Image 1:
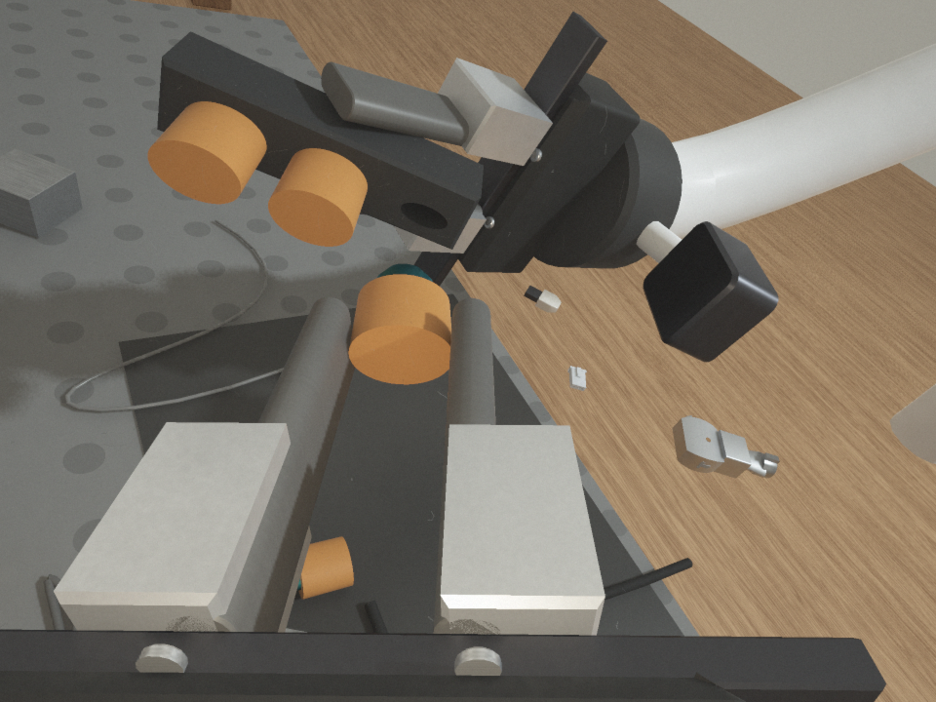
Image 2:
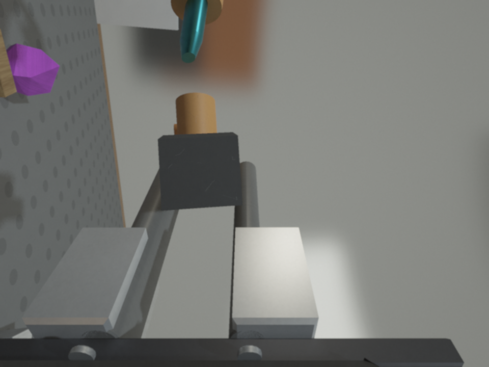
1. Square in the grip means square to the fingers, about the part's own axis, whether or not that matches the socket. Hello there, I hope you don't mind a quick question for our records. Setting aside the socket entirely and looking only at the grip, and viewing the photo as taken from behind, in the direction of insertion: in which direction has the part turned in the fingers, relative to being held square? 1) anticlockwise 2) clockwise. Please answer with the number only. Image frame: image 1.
2

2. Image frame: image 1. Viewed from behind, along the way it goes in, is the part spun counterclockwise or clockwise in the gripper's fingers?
clockwise

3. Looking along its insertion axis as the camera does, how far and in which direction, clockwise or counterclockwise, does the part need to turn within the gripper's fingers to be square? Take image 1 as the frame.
It needs to turn 8° counterclockwise in the fingers.

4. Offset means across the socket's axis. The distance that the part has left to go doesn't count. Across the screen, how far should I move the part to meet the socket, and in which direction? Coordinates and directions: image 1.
2.2 mm to the right

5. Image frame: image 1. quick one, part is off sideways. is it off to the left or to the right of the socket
to the left

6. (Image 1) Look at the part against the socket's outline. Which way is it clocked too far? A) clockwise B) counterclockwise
B

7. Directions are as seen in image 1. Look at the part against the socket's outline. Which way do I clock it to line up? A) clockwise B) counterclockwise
A

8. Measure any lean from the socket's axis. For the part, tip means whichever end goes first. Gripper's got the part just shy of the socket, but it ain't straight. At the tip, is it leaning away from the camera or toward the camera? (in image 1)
Away

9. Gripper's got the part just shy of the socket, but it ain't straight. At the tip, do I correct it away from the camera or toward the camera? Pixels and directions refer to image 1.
Toward

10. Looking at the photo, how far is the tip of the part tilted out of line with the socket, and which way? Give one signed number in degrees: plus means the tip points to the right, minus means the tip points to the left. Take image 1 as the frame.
-4°

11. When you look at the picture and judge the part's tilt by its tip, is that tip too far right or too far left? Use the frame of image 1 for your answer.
The tip is too far left.
